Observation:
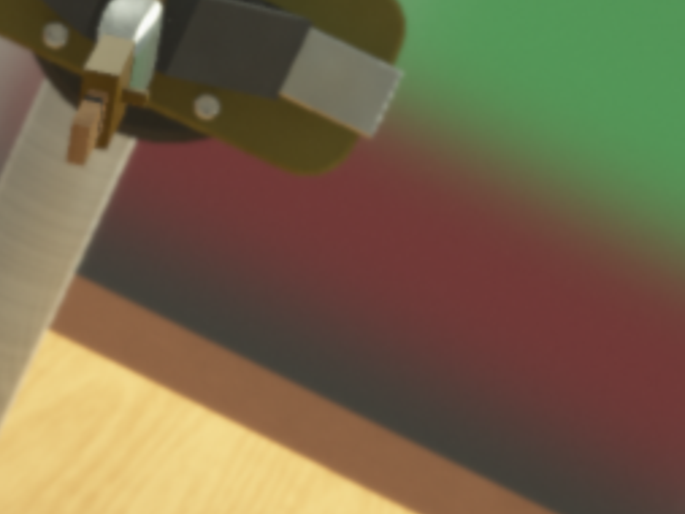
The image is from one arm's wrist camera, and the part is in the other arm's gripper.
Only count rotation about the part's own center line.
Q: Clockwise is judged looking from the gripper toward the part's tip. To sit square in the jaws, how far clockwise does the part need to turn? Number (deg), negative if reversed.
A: -14

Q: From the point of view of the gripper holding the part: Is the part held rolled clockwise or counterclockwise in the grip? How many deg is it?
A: 14° clockwise
